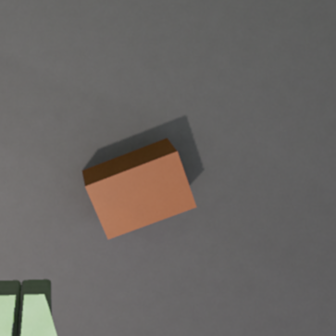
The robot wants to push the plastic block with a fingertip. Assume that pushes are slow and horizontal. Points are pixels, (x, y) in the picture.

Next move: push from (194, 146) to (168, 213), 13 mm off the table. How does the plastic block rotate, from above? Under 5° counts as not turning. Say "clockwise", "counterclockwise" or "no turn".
clockwise
